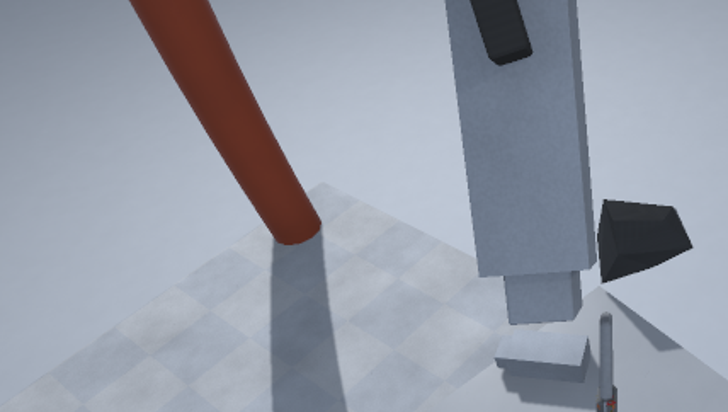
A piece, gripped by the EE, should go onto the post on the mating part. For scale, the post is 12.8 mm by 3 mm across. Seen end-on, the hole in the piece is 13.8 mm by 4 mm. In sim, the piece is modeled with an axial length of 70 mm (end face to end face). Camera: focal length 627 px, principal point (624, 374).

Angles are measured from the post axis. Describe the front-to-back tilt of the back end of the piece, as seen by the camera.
Leaning away from the camera

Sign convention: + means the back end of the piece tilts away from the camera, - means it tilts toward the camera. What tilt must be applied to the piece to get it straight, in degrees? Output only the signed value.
-5

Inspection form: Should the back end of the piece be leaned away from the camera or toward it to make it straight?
The back end should be leaned 5° toward the camera.

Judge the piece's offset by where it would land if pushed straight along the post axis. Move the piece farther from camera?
Yes

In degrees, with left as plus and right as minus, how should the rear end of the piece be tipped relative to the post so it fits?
-4°

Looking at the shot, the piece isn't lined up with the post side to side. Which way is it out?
Left
